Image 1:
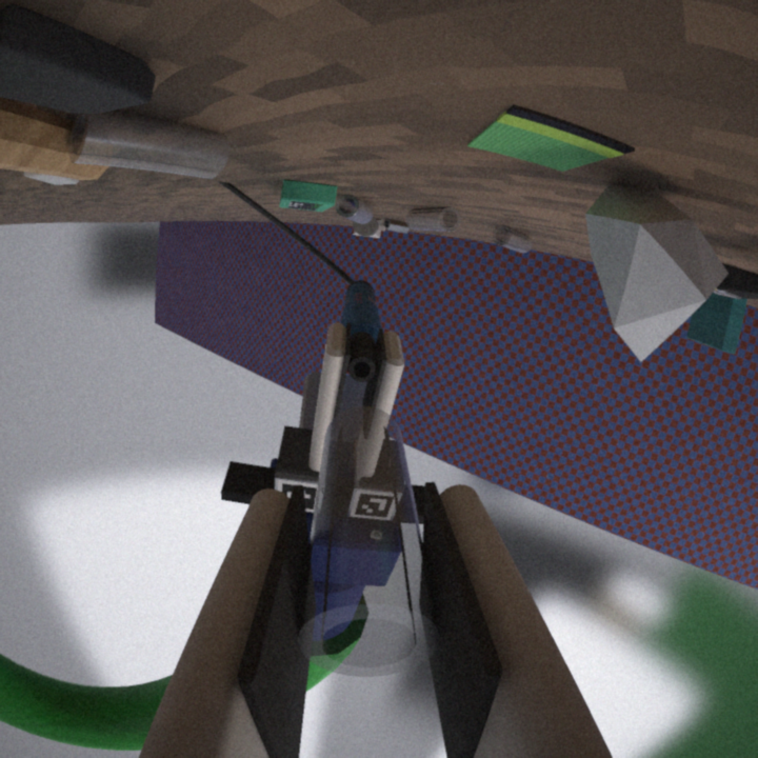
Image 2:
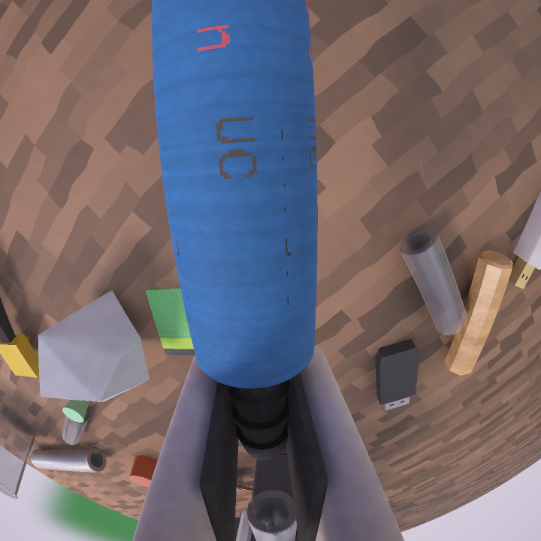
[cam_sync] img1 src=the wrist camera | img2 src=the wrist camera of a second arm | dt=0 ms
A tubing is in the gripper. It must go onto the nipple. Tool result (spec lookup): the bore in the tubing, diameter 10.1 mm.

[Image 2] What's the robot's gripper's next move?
It's lined up and straight, so slide it straight on.
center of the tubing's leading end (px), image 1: [363, 440]
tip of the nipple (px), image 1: [361, 369]
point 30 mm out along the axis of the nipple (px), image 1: [362, 416]
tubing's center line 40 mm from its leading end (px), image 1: [367, 606]
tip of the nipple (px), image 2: [264, 443]
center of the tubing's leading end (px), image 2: [272, 511]
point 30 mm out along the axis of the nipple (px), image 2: [270, 499]
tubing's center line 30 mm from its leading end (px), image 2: [275, 534]
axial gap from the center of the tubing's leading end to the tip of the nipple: 40 mm
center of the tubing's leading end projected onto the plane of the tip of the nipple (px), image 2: [264, 444]
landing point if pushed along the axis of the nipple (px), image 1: [361, 370]
